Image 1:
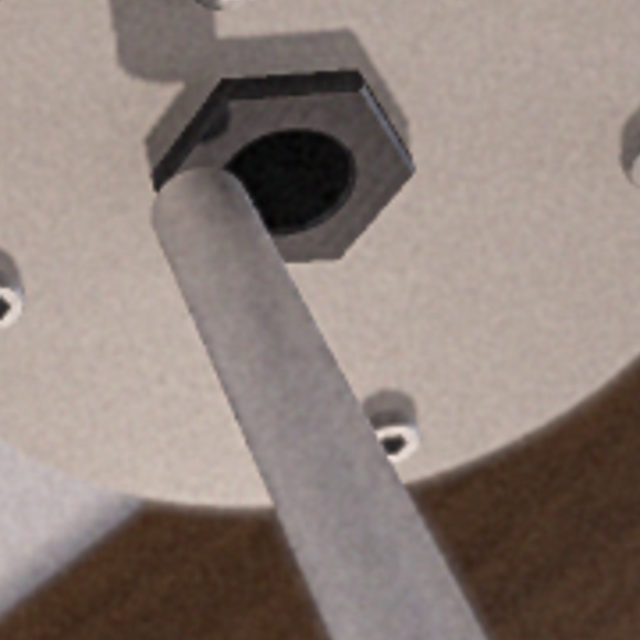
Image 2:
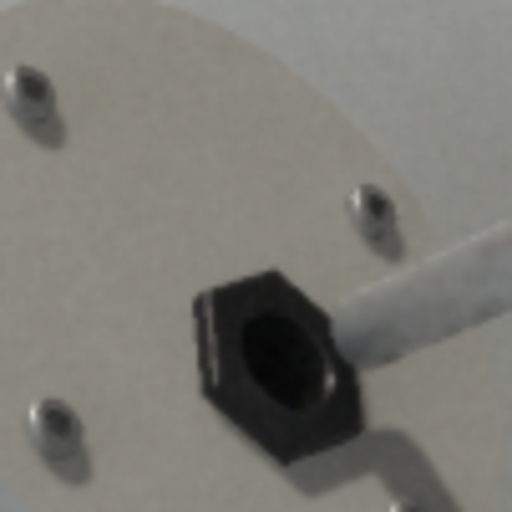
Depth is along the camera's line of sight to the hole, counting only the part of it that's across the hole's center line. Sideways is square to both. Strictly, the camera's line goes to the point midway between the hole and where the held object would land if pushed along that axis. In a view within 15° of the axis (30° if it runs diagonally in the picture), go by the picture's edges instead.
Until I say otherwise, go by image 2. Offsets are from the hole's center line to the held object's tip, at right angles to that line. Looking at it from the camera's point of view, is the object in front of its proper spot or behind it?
behind

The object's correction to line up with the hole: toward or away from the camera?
Toward

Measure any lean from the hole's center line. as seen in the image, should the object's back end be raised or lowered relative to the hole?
it should be raised.

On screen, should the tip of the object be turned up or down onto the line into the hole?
down

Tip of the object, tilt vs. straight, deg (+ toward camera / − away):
-6.0°
